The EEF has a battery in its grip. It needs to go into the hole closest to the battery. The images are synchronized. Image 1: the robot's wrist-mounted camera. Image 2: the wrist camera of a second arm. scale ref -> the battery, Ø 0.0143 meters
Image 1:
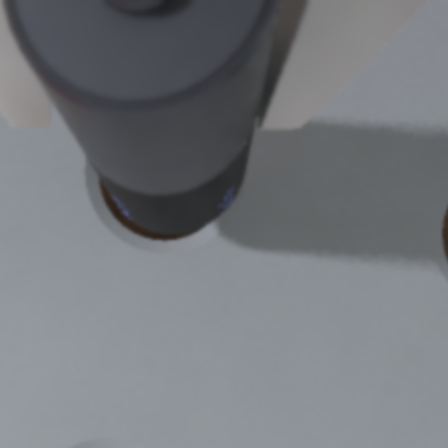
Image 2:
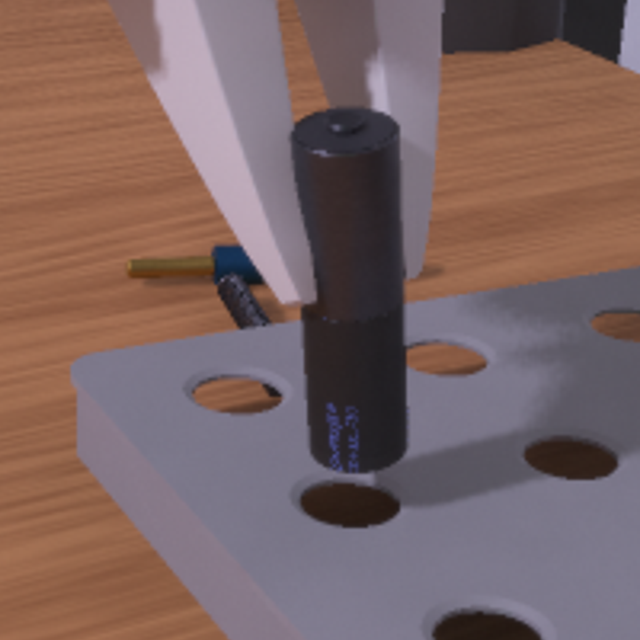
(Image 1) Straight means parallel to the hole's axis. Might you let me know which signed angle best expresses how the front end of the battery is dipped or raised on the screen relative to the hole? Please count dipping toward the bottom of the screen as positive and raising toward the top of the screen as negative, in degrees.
-2°
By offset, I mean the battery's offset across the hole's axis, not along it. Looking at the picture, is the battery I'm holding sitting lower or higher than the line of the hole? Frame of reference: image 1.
lower
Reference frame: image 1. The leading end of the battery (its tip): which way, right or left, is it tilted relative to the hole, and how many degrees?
Right, 9°
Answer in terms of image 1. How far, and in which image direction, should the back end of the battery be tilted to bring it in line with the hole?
9° to the right
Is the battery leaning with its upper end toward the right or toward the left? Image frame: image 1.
Its upper end is leaning toward the left.
